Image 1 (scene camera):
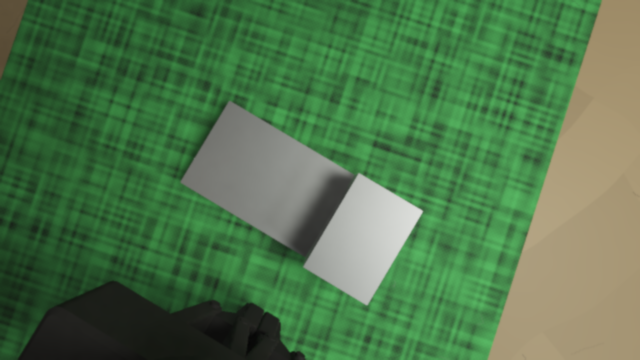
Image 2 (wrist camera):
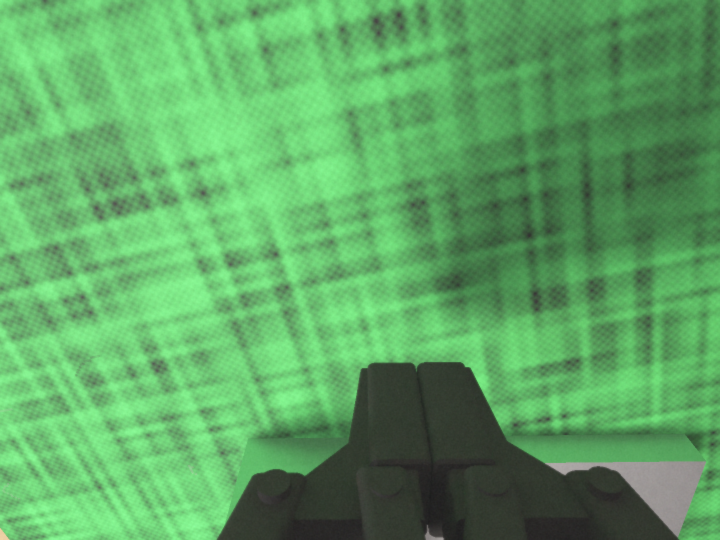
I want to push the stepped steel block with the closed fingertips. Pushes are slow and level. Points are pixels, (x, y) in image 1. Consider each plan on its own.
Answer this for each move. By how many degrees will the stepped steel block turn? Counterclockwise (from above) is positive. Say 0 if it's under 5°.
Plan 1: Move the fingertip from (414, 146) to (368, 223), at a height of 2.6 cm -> -18
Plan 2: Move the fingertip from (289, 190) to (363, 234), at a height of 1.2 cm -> 0
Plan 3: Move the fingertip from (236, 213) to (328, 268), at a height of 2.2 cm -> 24
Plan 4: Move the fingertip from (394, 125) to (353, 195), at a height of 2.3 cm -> -6
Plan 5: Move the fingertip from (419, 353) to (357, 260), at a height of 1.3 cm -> 0
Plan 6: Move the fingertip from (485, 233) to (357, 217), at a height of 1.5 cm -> 0
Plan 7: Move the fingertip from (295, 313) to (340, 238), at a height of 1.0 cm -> 11
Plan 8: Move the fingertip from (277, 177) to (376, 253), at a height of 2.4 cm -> 0
